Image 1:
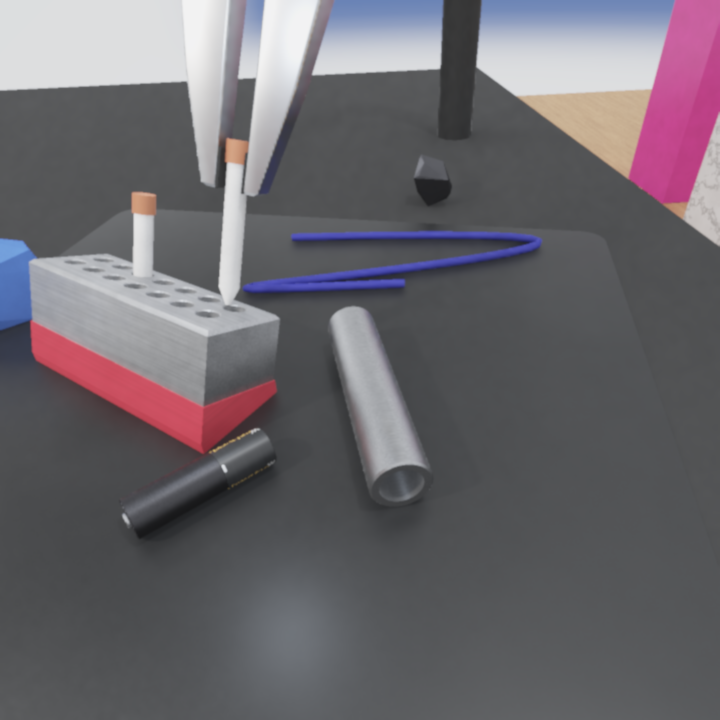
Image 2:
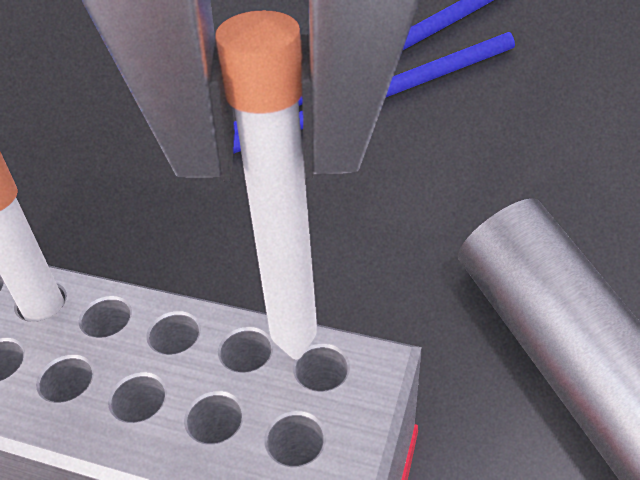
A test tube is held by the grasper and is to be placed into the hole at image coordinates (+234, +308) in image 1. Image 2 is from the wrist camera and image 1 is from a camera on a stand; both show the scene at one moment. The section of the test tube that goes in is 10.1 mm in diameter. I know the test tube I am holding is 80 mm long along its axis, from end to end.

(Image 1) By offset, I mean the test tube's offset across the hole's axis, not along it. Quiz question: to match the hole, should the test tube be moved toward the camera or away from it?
Toward it
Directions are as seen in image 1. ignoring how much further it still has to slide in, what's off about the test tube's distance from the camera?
it's too far
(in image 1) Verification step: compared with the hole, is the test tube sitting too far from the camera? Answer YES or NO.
YES
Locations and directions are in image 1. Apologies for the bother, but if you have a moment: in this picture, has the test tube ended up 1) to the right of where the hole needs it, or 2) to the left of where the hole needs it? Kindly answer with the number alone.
2
